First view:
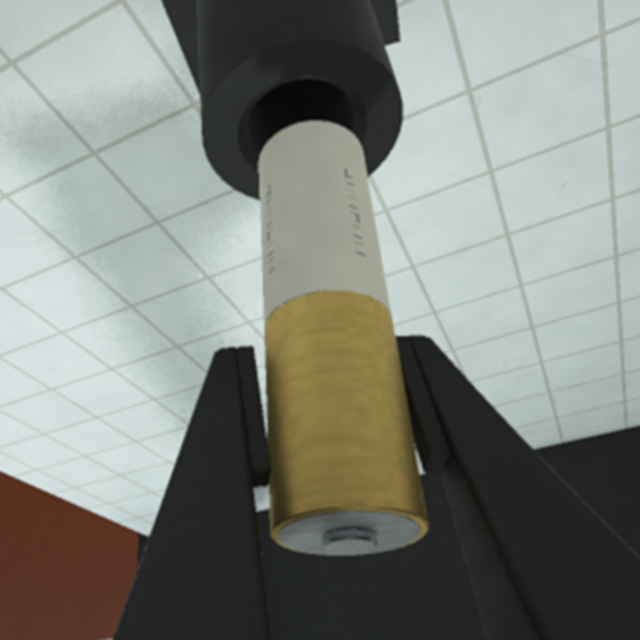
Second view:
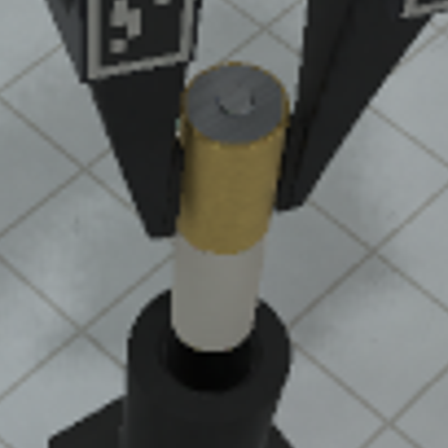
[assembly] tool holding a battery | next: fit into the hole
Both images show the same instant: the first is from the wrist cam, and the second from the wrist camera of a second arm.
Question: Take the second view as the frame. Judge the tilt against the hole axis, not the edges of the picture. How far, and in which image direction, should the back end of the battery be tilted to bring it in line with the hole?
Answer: 3° to the right

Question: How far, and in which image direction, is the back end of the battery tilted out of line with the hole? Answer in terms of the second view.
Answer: 3° to the left

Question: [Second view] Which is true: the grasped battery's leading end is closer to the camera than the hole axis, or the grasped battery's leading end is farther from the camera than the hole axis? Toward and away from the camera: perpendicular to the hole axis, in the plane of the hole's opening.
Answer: Farther

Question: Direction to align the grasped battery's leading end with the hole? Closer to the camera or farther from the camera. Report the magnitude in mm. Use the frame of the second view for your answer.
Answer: Closer, 1.8 mm

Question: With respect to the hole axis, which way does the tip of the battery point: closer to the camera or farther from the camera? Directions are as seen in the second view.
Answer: Farther

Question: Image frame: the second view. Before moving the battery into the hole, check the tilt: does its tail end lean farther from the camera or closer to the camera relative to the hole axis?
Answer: Closer

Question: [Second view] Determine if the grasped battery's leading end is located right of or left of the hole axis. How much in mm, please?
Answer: Left, 0.8 mm

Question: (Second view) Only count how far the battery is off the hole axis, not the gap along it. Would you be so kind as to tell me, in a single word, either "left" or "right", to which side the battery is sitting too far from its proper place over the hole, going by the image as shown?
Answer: left
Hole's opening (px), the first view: [301, 132]
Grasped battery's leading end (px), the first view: [310, 161]
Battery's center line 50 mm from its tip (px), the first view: [336, 419]
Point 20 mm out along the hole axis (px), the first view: [315, 207]
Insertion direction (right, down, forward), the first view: [-0.05, -0.80, 0.59]
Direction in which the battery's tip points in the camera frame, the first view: [0.00, -0.81, 0.59]
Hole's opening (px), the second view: [209, 350]
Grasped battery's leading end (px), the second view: [212, 316]
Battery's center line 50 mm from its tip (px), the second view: [228, 164]
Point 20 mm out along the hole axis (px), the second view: [219, 300]
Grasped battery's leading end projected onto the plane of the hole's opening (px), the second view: [207, 343]
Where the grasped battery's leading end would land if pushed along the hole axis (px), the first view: [303, 123]

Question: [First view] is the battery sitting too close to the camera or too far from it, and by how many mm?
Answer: too close to the camera, 1.9 mm
